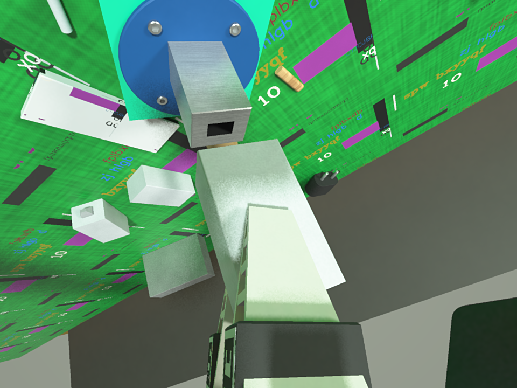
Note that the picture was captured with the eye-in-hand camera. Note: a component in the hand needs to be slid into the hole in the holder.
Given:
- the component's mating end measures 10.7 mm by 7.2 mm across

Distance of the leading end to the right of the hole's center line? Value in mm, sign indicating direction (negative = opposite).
+1
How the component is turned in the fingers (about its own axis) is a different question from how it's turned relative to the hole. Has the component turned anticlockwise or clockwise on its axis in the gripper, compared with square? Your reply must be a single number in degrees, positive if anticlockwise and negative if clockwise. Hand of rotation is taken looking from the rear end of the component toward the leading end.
0
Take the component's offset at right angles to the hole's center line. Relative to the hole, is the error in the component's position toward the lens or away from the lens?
Toward the lens
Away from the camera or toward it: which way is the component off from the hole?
toward
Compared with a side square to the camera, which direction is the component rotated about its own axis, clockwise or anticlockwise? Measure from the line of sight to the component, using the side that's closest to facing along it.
Clockwise
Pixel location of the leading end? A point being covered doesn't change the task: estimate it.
(229, 148)
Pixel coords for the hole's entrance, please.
(220, 129)
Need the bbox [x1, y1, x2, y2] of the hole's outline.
[206, 121, 234, 136]
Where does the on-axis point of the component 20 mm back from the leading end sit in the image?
(245, 192)
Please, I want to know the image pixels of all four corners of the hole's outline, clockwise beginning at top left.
(207, 124), (234, 121), (232, 133), (206, 136)
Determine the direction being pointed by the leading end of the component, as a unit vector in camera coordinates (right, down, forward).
[-0.34, -0.85, 0.40]
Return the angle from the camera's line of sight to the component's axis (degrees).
55 degrees
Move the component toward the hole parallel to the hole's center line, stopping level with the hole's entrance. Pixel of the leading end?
(220, 126)
